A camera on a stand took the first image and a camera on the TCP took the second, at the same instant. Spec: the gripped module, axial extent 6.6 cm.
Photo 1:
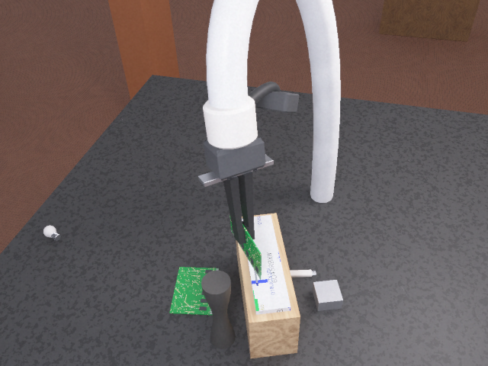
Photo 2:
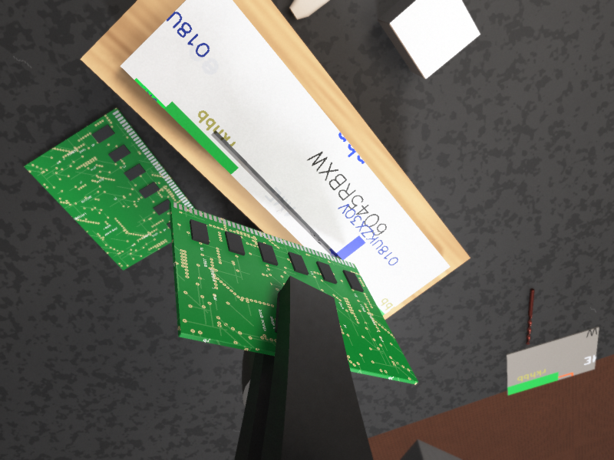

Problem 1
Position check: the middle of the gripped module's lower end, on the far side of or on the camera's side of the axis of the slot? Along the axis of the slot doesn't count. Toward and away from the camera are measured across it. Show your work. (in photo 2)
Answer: Photo 2: leading end at [271, 236], slot at [286, 206]
Photo 1: leading end at [245, 254], slot at [253, 260]
Let g be the gap along the axis, d the offset away from photo 2's camera, and s the offset to the right in photo 2
s ≈ -9.3 mm
In photo 2 it looks 10.2 mm out along the axis: 0.45 g + 0.89 d + 0.04 s = 10.2
In photo 1 it looks 8.1 mm out along the axis: 0.63 g - 0.72 d - 0.29 s = 8.1
Solving: g = 14.0 mm, d = 4.8 mm
Answer: Far side
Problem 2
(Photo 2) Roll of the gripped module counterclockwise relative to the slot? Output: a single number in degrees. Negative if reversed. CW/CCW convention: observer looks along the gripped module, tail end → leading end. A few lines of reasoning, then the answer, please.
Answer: Across its leading end, its midline runs from [175, 204] to [349, 263]
Matched to the slot, that would run from [198, 174] to [328, 285]
So it's rolled about 20° counterclockwise
Answer: 20
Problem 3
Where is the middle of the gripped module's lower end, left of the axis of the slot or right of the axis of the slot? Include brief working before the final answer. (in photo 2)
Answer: Leading end at [271, 236], slot at [286, 206]
Gap along the axis ≈ 14.0 mm
Pushed straight in, it lands at [267, 221]
Its miss has a component of 21.4 px left
Scale that way ≈ 2.3 px/mm
Offset = 21.4 / 2.3 = 9.3 mm
Answer: Left
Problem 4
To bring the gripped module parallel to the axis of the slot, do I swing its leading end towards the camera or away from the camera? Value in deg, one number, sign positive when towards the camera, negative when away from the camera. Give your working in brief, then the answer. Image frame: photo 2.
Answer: Leading end at [271, 236]
20 mm back along its center line: [282, 267]
If it were straight, that would be at [277, 262]
The difference has a component of 6.3 px away from the camera
At about 2.21 px/mm, that's 6.3 / 2.21 = 2.9 mm
Its tail end leans asin(2.9 / 20) = 8° that way, so its leading end points towards the camera
Answer: -8
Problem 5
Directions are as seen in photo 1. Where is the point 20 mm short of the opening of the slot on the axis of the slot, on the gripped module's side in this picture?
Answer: [253, 250]
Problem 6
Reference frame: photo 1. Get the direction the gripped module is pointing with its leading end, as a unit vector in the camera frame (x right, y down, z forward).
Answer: [0.02, 0.62, 0.79]
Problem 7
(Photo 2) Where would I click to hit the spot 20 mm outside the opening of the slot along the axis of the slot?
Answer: [292, 228]
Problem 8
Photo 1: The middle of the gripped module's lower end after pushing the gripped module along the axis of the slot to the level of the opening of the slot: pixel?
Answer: [245, 260]
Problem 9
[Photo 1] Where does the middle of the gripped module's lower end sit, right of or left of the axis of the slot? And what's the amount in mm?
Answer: Left, 10.4 mm
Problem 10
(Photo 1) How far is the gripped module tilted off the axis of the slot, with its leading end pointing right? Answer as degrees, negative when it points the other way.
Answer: 0
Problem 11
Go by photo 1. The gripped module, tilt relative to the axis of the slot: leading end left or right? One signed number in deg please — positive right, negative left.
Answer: 0
